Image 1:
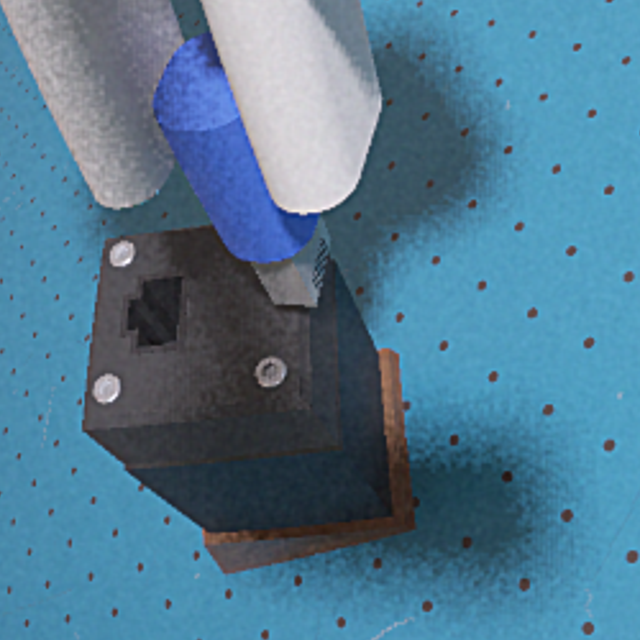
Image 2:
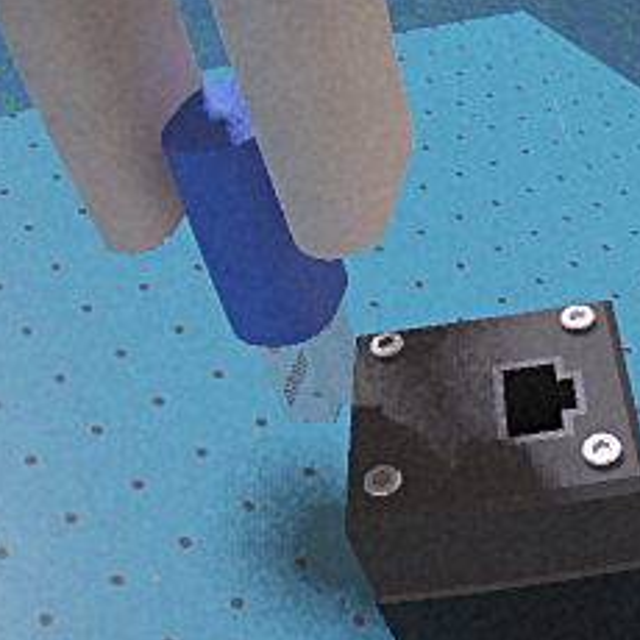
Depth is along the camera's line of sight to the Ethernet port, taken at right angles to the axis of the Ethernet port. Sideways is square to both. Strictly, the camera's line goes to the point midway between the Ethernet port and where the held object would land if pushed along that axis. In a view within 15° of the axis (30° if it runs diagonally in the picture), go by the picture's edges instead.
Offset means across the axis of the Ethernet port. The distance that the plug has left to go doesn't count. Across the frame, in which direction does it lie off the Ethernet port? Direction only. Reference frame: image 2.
left

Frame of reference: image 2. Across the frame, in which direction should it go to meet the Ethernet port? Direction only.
right

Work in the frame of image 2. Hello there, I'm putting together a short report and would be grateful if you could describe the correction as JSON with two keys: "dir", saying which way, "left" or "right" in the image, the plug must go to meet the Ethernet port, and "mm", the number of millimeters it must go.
{"dir": "right", "mm": 25.9}

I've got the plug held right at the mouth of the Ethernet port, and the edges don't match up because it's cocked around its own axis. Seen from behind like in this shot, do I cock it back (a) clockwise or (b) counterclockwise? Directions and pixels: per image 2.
b

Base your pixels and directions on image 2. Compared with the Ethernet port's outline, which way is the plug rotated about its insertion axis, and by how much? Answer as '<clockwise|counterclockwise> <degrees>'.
clockwise 12.0

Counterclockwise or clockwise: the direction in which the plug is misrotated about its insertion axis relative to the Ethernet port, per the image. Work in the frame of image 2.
clockwise
